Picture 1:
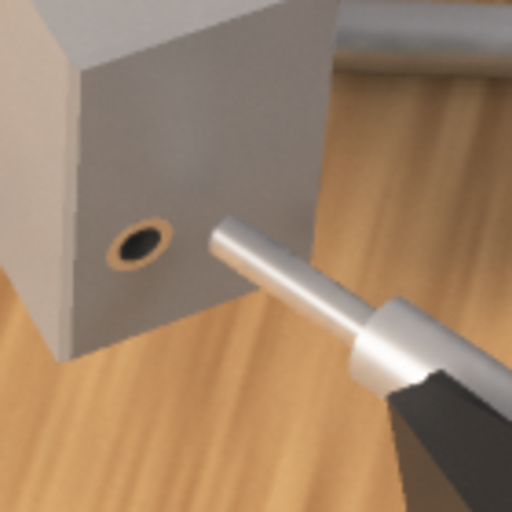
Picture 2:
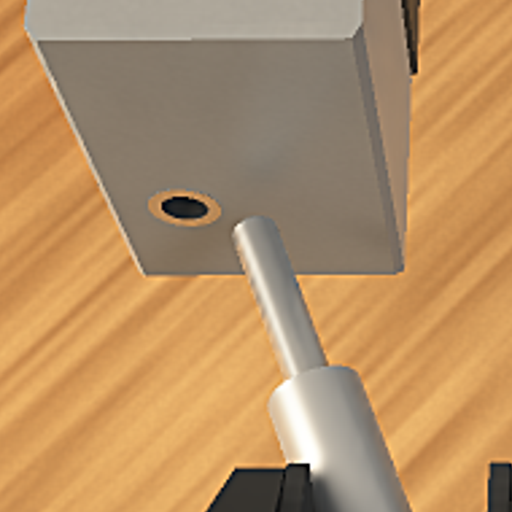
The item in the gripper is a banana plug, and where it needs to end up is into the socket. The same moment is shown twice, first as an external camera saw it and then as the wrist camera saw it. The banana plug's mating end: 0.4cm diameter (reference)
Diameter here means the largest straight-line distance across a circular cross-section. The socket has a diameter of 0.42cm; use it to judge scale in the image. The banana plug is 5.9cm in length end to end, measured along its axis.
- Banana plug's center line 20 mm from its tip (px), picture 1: (397, 351)
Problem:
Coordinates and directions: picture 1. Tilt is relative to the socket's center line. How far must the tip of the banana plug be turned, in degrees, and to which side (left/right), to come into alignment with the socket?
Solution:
21 degrees, right
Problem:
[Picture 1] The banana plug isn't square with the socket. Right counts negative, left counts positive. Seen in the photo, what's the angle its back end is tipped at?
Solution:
-21°
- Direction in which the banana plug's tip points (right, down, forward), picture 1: [-0.74, -0.41, 0.54]
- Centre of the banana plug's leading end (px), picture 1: (219, 231)
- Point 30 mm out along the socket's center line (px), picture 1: (301, 507)
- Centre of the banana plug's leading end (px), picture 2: (252, 225)
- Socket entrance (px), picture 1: (139, 244)
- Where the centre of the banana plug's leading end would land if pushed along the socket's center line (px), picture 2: (254, 199)
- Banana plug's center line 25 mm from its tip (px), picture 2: (340, 464)
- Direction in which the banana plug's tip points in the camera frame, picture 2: [-0.36, -0.81, 0.46]
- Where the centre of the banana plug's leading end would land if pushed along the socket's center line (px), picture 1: (206, 210)
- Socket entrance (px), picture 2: (184, 207)
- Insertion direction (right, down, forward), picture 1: [-0.44, -0.60, 0.67]
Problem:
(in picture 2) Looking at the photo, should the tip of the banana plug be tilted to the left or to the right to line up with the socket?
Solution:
To the right.
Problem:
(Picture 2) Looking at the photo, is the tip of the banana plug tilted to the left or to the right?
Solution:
To the left.
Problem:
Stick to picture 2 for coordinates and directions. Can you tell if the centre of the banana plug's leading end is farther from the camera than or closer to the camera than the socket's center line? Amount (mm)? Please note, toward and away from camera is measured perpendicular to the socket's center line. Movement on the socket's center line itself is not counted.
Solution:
Closer, 2.7 mm
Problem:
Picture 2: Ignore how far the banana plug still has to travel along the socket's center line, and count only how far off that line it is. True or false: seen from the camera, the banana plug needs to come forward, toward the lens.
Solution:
False
